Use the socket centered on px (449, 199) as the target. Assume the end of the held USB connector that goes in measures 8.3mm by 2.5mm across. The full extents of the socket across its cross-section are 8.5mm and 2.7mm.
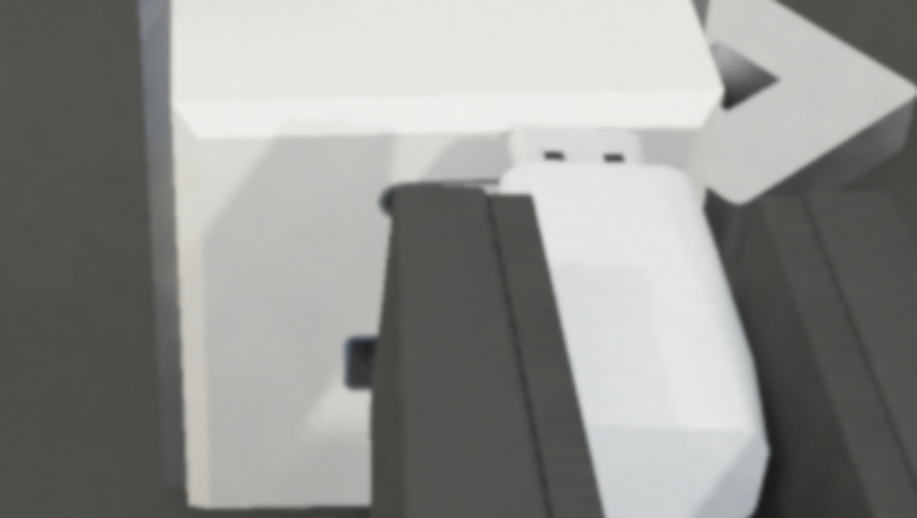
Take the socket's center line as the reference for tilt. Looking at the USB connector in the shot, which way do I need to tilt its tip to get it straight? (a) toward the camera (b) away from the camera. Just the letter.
a

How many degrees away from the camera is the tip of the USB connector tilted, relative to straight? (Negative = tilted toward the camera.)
6.1°

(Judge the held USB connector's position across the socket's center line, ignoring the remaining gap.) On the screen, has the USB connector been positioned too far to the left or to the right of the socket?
It has been positioned too far to the right.

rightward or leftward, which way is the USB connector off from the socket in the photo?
rightward

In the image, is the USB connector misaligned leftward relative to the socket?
No

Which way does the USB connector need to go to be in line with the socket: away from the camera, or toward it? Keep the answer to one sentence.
It needs to go away from the camera.

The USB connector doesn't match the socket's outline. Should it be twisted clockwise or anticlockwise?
anticlockwise

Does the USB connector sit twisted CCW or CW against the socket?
It sits twisted 2.8° CW.

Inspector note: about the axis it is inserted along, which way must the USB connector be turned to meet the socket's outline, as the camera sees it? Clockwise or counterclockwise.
counterclockwise
